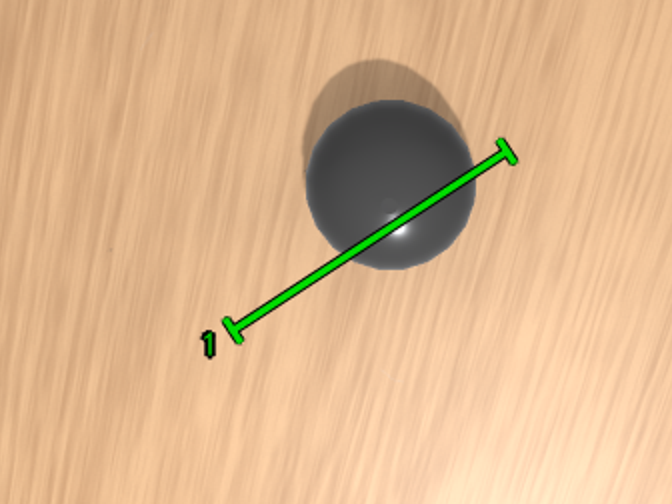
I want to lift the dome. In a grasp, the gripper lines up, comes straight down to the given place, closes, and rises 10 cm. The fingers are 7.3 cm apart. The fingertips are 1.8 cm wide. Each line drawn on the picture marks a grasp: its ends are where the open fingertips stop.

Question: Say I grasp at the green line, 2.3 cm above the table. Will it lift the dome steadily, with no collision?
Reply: No
